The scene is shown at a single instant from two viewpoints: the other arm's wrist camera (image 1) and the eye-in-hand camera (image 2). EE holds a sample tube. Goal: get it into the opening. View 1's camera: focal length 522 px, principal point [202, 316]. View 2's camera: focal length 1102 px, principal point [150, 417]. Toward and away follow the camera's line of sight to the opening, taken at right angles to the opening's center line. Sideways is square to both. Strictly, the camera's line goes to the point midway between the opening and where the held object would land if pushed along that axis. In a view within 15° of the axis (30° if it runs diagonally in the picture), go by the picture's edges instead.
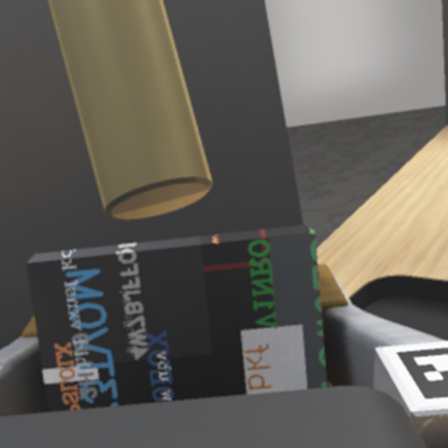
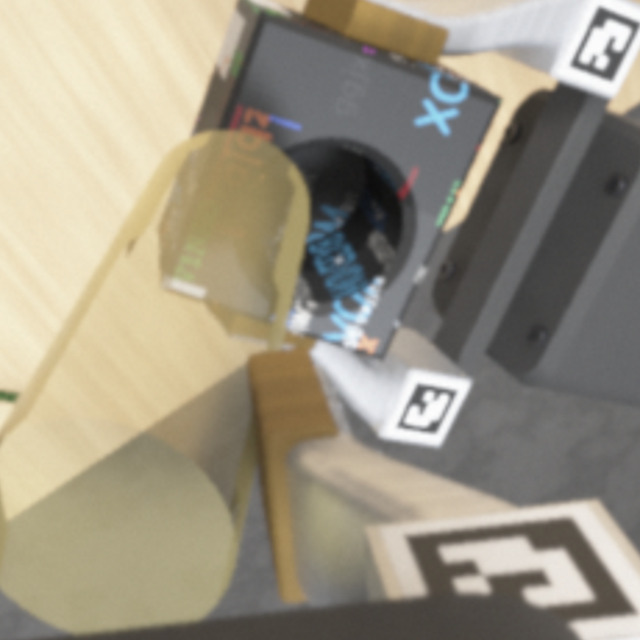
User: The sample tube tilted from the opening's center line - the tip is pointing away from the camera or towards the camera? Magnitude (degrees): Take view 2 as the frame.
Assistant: 1° towards
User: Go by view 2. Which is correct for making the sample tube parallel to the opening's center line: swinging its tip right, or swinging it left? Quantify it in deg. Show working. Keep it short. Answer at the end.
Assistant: Tip at [227, 209]
50 mm back along its center line: [175, 342]
If it were straight, that would be at [253, 307]
The difference has a component of 86.5 px left
At about 7.54 px/mm, that's 86.5 / 7.54 = 11.5 mm
Its back end leans asin(11.5 / 50) = 13° that way, so its tip points right
=> 13° left
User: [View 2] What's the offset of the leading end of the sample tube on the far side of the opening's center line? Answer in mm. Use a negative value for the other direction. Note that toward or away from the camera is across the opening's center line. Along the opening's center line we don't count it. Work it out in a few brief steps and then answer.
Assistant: View 2: tip at [227, 209], opening at [325, 230]
View 1: tip at [160, 202], opening at [153, 241]
Let g be the gap along the axis, d the offset away from view 2's camera, and s the offset to the right in view 2
s ≈ -14.4 mm
In view 2 it looks -11.3 mm out along the axis: 0.31 g + 0.94 d + 0.11 s = -11.3
In view 1 it looks 9.7 mm out along the axis: 1.0 g + 0.01 s = 9.7
Solving: g = 9.8 mm, d = -13.6 mm
=> -13.6
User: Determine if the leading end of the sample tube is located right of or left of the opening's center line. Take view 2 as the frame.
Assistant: left
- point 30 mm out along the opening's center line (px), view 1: [136, 99]
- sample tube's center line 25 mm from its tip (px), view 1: [134, 108]
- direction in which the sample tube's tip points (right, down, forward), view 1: [0.26, 0.96, -0.03]
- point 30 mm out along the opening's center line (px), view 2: [353, 281]
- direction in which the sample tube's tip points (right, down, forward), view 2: [0.20, -0.51, 0.83]
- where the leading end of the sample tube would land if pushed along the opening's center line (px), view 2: [223, 195]
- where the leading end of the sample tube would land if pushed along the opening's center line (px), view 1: [164, 241]
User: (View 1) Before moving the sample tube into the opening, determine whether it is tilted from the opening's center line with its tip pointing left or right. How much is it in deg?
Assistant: 8° right
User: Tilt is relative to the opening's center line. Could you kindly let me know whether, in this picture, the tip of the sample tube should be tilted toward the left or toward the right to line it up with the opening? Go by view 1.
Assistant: The tip should be tilted toward the left.
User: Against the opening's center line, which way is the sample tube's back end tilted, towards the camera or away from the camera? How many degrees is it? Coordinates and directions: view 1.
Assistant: 10° away
